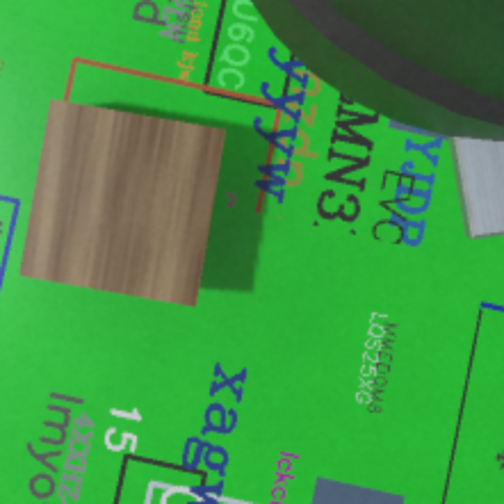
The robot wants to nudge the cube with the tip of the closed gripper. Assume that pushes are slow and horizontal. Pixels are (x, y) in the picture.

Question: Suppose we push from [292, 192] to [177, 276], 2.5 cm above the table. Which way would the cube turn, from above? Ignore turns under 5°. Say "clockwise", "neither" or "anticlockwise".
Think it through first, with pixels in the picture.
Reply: In the picture, it goes mostly left.
The center of mass is at [121, 199].
The push's line passes below the center of mass.
Pushing left, below the center of mass, turns it clockwise.
Answer: clockwise
